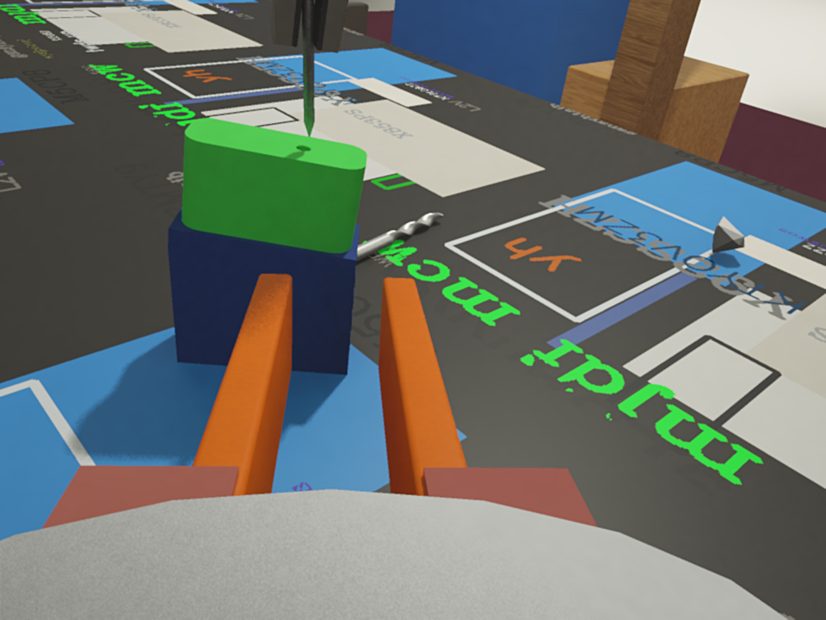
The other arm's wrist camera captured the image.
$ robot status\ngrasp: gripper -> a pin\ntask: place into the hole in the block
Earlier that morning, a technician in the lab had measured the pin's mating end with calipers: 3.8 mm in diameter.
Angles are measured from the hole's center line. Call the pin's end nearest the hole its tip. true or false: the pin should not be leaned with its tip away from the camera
true
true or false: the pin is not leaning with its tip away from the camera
false
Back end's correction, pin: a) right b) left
a
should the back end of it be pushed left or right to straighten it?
right
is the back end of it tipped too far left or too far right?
left
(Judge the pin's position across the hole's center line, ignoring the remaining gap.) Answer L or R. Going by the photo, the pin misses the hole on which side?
R
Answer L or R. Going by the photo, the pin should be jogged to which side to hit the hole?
L
